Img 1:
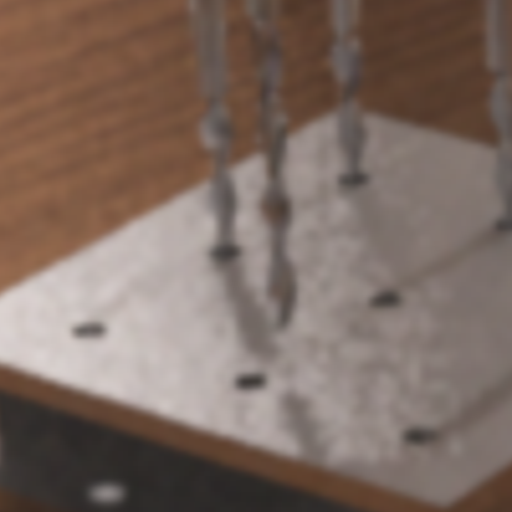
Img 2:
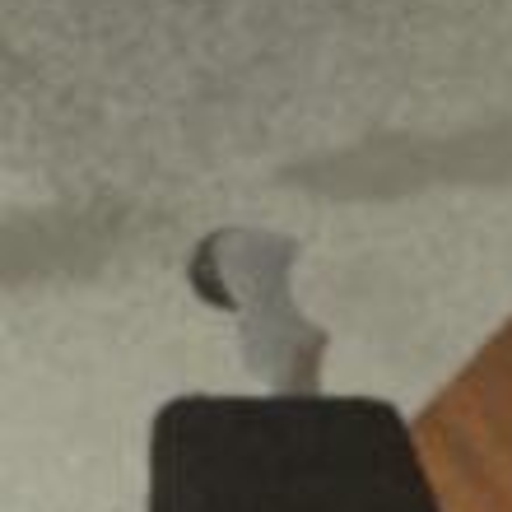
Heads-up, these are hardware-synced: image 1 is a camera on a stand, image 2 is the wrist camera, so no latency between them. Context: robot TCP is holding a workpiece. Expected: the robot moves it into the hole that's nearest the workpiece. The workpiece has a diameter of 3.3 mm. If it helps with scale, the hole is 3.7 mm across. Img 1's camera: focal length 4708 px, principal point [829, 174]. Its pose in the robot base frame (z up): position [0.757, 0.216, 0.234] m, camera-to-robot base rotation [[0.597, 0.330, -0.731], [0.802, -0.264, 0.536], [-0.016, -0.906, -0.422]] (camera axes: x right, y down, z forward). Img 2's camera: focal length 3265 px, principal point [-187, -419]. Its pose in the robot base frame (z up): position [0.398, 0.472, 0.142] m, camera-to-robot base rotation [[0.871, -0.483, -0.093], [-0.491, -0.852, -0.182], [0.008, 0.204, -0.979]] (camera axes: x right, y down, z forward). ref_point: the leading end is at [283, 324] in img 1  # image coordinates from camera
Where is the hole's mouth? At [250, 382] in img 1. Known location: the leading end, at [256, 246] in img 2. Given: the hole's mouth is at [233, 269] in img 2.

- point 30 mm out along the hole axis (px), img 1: [229, 107]
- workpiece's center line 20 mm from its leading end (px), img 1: [271, 139]
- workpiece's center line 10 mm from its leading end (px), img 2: [289, 358]
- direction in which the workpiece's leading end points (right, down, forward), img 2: [0.01, -0.20, 0.98]
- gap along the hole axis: 6.1 mm
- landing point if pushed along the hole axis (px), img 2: [234, 185]
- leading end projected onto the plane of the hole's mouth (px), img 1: [287, 379]

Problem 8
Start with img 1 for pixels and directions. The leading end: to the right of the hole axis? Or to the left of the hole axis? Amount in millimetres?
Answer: right, 3.6 mm

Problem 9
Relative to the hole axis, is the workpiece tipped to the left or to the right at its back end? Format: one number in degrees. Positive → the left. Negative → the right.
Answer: -0.4

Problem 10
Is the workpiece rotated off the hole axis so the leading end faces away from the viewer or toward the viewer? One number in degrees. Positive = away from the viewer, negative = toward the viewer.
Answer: -1.2
